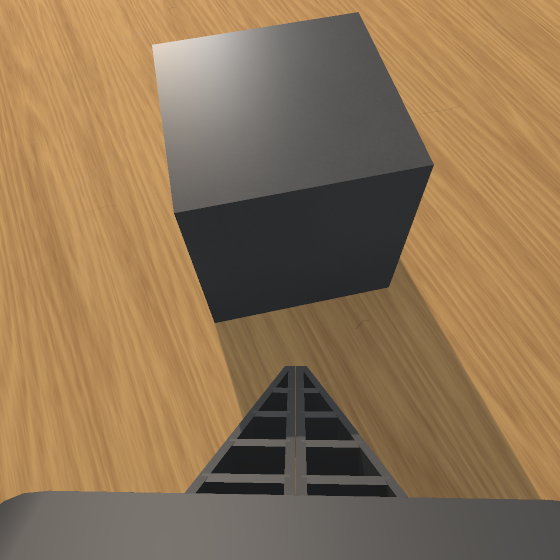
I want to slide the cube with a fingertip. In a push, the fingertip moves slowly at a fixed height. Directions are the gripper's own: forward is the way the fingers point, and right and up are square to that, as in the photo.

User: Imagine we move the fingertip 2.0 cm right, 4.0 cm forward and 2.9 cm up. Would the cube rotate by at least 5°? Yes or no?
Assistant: Yes

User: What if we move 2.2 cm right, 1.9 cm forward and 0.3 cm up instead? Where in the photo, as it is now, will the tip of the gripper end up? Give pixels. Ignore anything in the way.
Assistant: (362, 332)
